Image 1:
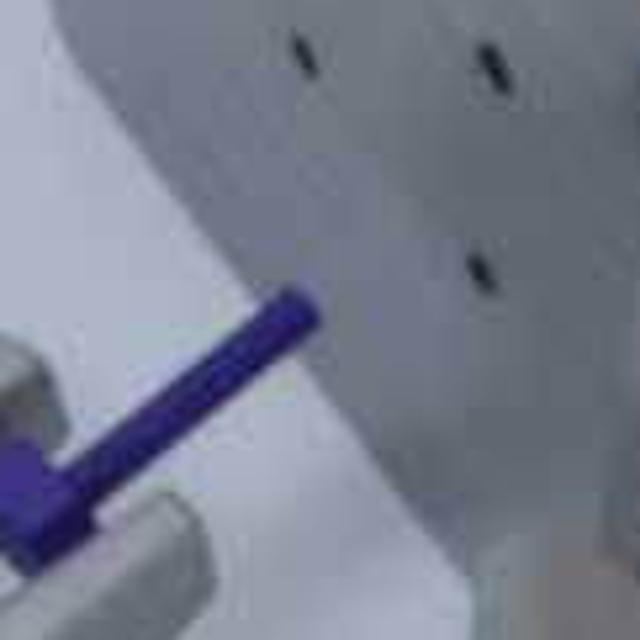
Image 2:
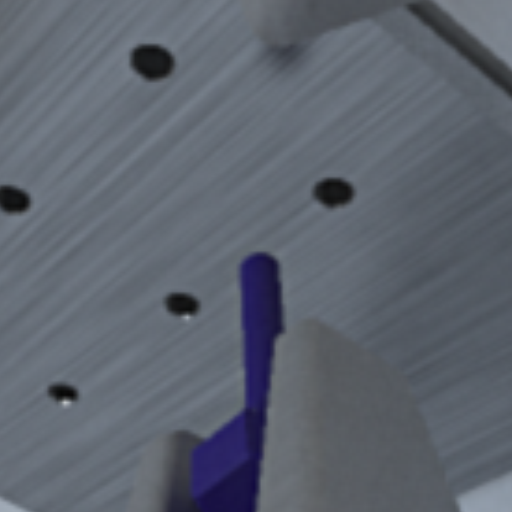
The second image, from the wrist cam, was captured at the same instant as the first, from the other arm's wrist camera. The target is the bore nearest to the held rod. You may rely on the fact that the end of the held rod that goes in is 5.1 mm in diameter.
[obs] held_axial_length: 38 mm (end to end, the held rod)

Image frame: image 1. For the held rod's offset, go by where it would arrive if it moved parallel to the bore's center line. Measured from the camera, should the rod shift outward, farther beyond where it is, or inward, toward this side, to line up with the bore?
Outward
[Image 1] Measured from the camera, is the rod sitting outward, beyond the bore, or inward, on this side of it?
Inward
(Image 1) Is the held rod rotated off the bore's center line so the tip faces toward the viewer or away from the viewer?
away
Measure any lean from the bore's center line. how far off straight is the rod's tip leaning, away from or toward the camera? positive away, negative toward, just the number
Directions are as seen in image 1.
+3°
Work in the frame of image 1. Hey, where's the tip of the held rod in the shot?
(305, 306)
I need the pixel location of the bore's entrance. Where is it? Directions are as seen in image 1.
(480, 275)
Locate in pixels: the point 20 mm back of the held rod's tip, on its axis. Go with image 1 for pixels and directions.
(151, 431)
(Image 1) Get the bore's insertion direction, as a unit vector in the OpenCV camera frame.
[0.84, -0.51, 0.17]
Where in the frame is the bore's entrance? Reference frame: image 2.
(333, 193)
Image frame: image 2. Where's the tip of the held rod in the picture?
(259, 268)
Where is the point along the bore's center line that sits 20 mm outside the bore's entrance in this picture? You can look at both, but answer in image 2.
(325, 302)
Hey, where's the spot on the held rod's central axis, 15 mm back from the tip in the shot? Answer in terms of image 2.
(264, 352)
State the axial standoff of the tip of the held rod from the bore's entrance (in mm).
21
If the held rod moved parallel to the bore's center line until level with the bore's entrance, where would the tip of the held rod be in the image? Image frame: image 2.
(272, 154)
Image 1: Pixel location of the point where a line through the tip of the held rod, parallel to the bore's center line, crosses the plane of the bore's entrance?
(481, 207)
